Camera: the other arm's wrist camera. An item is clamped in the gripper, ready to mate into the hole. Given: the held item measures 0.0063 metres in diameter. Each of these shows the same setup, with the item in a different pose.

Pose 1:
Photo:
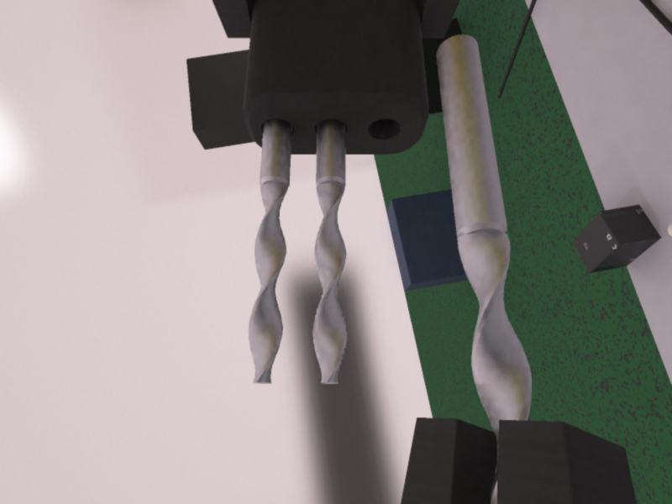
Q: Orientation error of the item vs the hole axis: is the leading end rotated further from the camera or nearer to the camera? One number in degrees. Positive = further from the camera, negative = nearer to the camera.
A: 0.0
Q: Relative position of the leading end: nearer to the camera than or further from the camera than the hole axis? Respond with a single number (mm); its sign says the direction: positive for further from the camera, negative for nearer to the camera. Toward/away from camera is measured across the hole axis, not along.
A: -23.9

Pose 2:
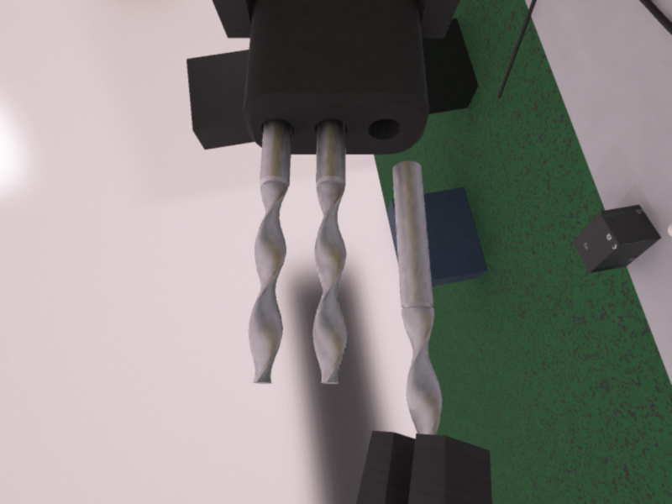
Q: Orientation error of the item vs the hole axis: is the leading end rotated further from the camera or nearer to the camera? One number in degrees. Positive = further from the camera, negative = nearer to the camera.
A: 0.2
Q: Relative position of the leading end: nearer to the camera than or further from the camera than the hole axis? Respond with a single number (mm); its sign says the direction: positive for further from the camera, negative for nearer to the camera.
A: 3.9

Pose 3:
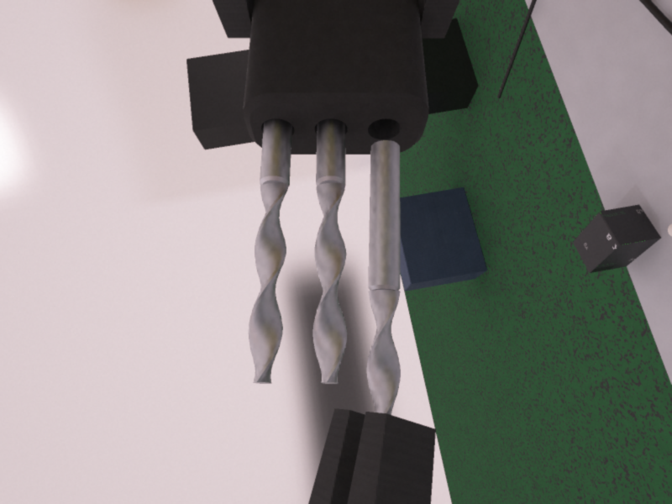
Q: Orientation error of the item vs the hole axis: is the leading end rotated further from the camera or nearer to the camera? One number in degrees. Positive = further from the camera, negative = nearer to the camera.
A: -4.1
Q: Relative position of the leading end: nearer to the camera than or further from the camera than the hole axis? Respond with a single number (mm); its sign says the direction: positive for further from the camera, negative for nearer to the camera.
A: -0.1

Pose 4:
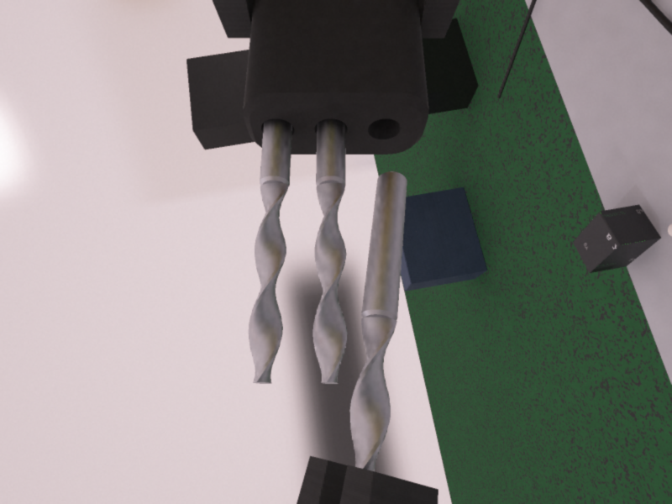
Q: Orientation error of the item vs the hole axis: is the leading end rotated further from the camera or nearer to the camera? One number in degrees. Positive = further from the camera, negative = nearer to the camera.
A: 11.4
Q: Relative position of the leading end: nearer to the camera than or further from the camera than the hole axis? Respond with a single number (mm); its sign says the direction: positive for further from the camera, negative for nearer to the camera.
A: 1.1

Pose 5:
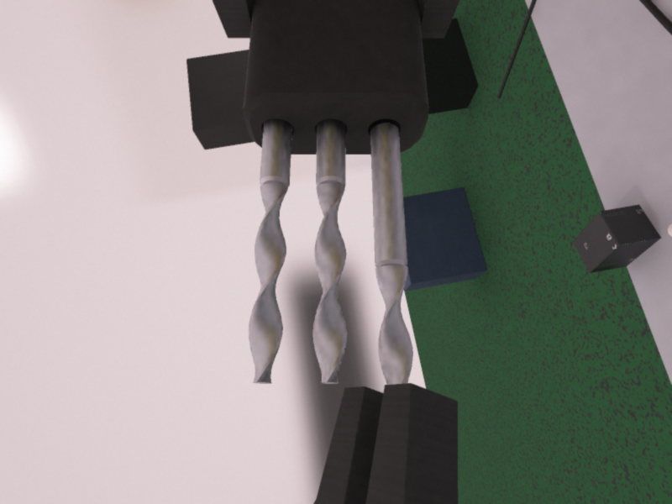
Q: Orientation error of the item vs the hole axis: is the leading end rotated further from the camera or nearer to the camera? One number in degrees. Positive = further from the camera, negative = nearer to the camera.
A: 0.0
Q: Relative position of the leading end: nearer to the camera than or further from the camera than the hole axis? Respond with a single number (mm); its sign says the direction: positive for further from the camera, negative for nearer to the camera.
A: 0.0

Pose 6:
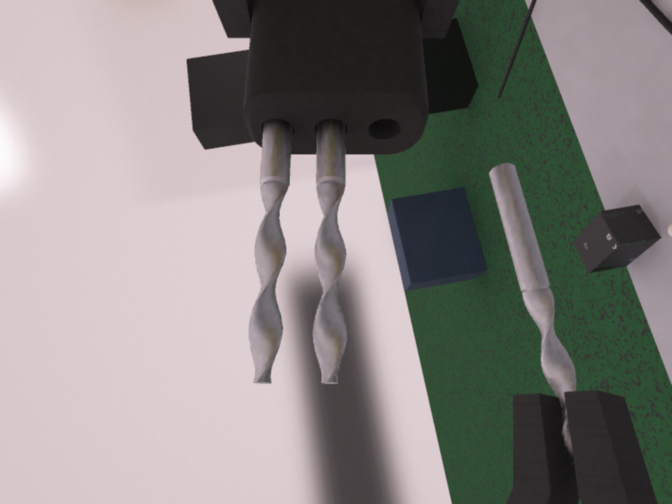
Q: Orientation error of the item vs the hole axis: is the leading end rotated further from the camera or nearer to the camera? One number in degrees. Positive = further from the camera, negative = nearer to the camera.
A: -5.4
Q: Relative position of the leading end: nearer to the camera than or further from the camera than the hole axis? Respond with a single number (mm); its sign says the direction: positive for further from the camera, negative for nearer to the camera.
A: 24.0

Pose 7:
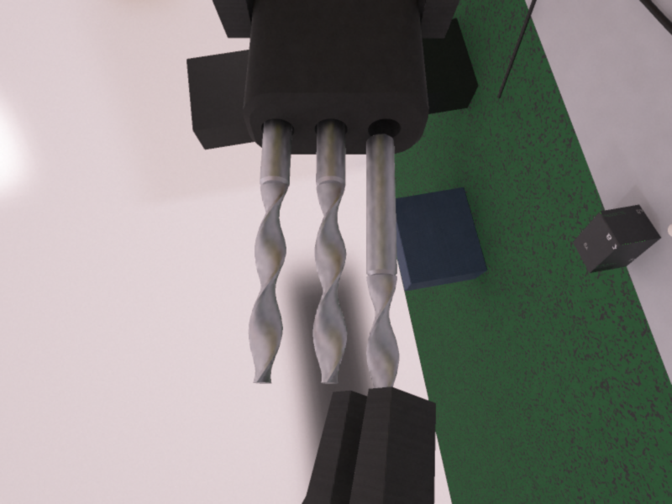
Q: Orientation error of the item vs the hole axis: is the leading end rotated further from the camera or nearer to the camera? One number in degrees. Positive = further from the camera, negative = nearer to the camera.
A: -2.2
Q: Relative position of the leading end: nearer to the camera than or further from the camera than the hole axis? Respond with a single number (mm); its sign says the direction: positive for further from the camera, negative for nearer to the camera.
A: 2.9

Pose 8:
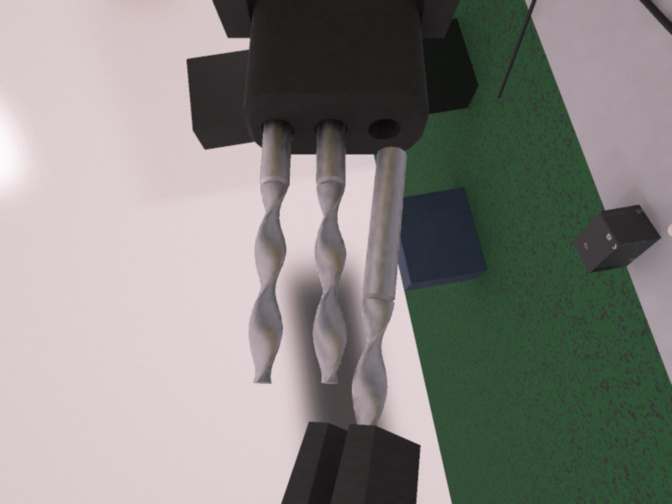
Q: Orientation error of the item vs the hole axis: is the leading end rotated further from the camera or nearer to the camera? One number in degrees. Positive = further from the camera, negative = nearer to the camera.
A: -1.6
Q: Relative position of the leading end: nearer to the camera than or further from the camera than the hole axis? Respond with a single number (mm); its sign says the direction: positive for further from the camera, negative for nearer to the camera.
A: -1.0
